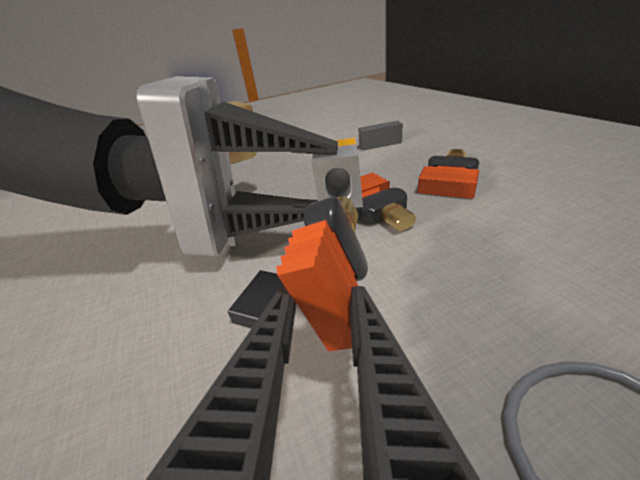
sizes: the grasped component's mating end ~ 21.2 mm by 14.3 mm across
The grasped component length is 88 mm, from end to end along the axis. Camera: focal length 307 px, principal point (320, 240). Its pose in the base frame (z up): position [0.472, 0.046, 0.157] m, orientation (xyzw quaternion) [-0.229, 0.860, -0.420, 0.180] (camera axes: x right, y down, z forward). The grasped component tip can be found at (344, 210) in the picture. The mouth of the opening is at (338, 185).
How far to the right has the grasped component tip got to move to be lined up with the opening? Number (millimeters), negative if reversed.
-3.5
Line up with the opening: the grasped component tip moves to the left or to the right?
Left
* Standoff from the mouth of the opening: 20.3 mm
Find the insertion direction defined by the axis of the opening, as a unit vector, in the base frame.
[0.52, -0.85, -0.04]
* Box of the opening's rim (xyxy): [324, 168, 351, 200]
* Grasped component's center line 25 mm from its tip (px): (340, 231)
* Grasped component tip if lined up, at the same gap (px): (338, 198)
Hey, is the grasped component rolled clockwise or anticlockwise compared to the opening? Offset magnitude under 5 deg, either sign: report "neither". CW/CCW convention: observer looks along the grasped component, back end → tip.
Anticlockwise
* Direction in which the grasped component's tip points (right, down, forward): [0.17, -0.57, 0.80]
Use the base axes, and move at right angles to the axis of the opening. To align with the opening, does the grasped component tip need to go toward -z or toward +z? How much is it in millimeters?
8.8 mm +z
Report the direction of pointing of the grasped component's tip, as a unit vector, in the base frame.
[0.40, -0.92, -0.03]
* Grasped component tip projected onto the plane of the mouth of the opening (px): (343, 196)
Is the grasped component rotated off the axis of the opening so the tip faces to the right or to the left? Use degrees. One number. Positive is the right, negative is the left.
+8
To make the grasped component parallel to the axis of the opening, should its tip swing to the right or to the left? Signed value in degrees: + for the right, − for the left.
-8
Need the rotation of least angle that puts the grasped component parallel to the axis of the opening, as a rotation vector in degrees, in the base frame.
[1, 0, 8]
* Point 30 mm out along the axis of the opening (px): (338, 205)
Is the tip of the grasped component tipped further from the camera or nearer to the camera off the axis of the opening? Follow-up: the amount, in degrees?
1 deg nearer
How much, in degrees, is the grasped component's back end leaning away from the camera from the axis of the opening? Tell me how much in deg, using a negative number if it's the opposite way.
+1
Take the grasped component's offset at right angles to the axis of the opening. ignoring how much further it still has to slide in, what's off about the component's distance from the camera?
it's too far
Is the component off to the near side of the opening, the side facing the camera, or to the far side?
far
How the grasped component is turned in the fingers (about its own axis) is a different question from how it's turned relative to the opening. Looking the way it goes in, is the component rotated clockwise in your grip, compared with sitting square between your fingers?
No
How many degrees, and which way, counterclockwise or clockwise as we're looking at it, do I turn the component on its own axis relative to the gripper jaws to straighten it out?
26 degrees clockwise
